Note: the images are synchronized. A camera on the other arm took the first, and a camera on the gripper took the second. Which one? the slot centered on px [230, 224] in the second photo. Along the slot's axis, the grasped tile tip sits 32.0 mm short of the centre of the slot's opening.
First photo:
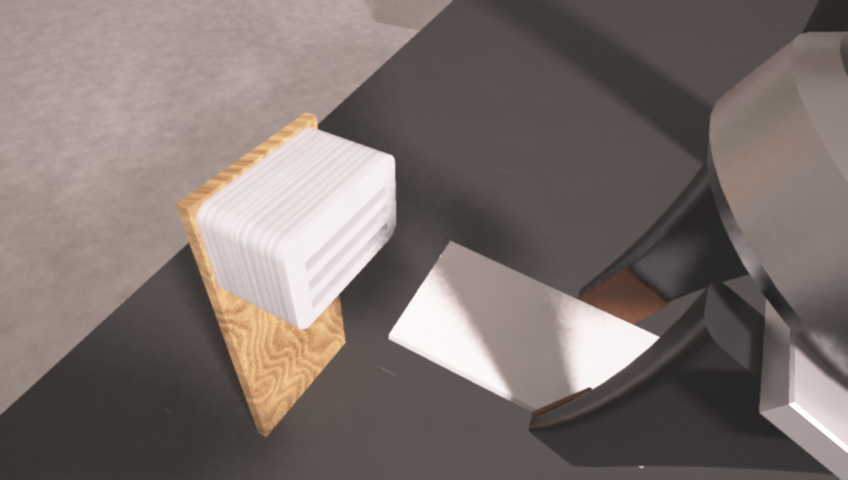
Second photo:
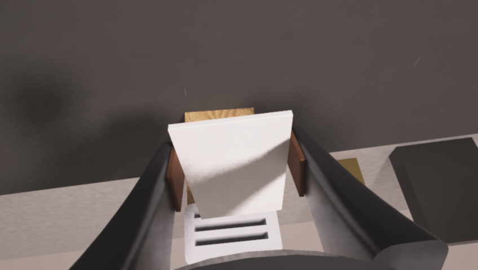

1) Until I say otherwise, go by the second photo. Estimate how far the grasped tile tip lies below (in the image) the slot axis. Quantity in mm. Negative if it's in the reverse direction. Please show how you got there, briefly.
Leading end at (241, 212), slot at (230, 224)
Gap along the axis ≈ 32.0 mm
Pushed straight in, it lands at (239, 226)
Its miss has a component of 1.8 px down in the image
Scale that way ≈ 1.55 px/mm
Offset = 1.8 / 1.55 = 1.2 mm
Answer: 1.2
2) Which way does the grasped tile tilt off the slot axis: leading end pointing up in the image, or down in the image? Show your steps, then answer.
Leading end at (241, 212)
50 mm back along its center line: (235, 163)
If it were straight, that would be at (245, 178)
The difference has a component of 15.7 px up in the image
At about 2.16 px/mm, that's 15.7 / 2.16 = 7.3 mm
Its back end leans asin(7.3 / 50) = 8° that way, so its leading end points down in the image
Answer: Down
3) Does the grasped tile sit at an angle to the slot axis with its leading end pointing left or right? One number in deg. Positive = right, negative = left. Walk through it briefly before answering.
Leading end at (241, 212)
50 mm back along its center line: (235, 163)
If it were straight, that would be at (245, 178)
The difference has a component of 10.3 px left
At about 2.35 px/mm, that's 10.3 / 2.35 = 4.4 mm
Its back end leans asin(4.4 / 50) = 5° that way, so its leading end points right
Answer: 5
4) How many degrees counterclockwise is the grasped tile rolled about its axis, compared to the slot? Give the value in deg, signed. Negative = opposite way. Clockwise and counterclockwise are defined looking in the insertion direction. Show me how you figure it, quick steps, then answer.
Across its leading end, its midline runs from (201, 217) to (281, 207)
Matched to the slot, that would run from (201, 217) to (281, 207)
So it's rolled about 0°
Answer: 0
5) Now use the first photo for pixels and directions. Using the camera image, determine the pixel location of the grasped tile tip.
(421, 285)
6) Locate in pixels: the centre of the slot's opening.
(350, 244)
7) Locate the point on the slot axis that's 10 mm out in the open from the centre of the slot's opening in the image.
(374, 254)
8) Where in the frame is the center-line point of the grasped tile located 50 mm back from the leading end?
(566, 356)
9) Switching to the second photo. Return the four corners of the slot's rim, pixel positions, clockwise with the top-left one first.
(194, 224), (265, 217), (266, 224), (194, 232)
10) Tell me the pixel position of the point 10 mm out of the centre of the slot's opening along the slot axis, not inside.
(230, 220)
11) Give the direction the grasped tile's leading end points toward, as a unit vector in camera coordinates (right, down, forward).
[0.06, 0.61, 0.79]
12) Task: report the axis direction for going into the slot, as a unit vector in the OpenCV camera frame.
[-0.03, 0.49, 0.87]
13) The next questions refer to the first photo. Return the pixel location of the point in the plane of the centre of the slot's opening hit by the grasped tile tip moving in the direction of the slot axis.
(340, 250)
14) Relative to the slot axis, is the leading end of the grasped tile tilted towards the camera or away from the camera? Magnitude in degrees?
Towards, 10°
